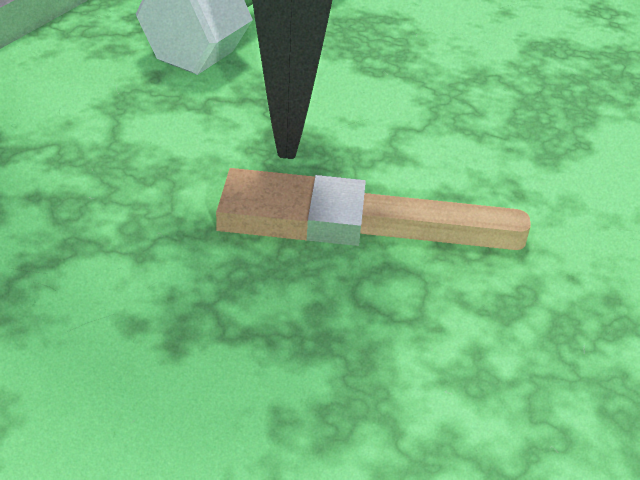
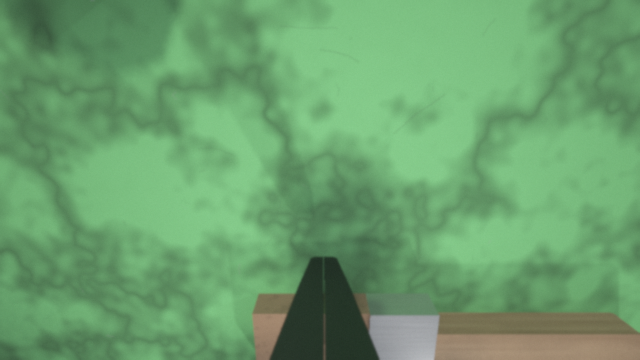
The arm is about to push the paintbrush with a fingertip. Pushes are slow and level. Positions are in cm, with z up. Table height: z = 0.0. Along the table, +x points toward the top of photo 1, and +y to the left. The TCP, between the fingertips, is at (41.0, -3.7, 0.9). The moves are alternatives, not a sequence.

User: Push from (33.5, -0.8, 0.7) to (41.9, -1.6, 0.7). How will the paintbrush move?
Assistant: It slides, and turns clockwise by about 40° (seen from above).

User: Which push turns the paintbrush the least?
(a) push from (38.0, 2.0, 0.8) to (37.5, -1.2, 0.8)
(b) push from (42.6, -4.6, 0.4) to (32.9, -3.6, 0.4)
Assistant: (a)

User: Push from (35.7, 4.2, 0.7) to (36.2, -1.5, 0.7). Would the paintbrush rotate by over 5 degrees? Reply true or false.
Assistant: false

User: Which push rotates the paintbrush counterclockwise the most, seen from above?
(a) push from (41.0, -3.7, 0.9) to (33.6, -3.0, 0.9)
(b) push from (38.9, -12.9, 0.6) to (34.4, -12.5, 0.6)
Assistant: (a)

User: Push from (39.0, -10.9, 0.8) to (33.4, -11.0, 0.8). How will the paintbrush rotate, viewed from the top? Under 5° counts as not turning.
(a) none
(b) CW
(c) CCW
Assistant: b

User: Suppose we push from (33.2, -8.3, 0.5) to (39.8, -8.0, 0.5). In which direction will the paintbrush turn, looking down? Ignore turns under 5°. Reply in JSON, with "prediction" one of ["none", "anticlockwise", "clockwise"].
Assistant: {"prediction": "anticlockwise"}

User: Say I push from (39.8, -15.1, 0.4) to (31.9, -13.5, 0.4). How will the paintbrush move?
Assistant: It slides, and turns clockwise by about 30° (seen from above).

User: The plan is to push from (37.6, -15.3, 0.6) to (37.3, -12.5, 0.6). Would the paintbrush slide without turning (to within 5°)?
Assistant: Yes

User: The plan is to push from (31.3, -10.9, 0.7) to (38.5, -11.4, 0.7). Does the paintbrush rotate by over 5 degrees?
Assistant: Yes

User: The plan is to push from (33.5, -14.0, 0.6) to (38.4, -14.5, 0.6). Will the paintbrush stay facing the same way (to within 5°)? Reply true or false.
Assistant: false
